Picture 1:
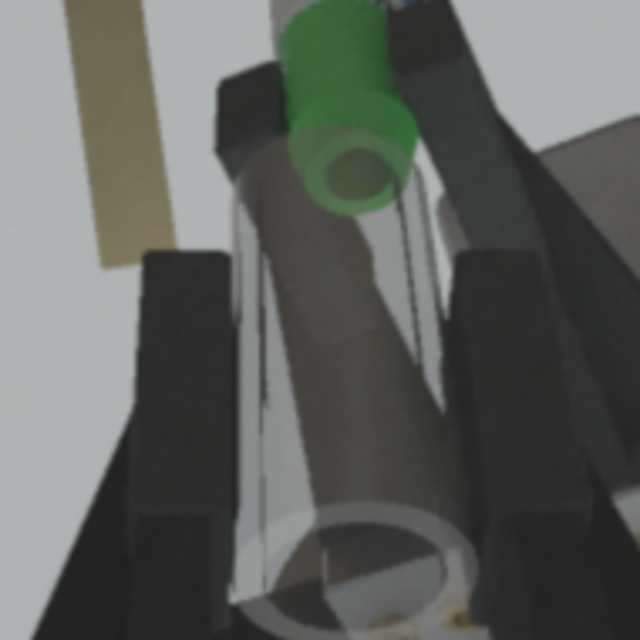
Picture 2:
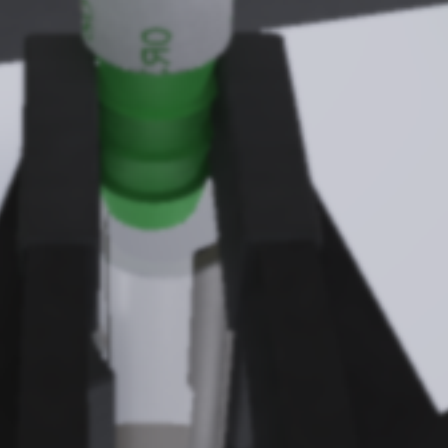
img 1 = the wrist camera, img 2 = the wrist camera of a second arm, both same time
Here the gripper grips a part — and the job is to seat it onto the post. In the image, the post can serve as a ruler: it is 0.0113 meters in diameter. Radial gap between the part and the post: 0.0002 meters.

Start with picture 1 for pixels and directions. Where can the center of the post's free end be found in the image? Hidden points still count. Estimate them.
(358, 175)

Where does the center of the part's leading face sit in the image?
(329, 199)

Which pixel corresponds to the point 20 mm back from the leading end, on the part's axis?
(342, 382)

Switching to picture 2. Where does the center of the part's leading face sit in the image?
(163, 221)

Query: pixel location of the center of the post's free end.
(151, 199)

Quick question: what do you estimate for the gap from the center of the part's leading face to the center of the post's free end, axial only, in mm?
6.3

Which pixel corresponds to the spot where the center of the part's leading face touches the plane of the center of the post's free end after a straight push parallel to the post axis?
(165, 173)

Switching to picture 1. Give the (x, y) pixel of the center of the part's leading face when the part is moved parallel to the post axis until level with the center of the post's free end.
(324, 150)

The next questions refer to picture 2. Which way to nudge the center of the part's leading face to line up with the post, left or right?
left

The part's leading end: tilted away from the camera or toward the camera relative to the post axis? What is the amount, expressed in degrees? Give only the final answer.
1° toward

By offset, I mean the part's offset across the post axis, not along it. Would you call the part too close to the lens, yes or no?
No

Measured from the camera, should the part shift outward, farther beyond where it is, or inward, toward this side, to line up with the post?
Inward

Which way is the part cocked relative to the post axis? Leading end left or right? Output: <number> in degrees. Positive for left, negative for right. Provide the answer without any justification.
1

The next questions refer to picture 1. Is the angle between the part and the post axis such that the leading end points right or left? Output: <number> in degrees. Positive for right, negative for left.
1
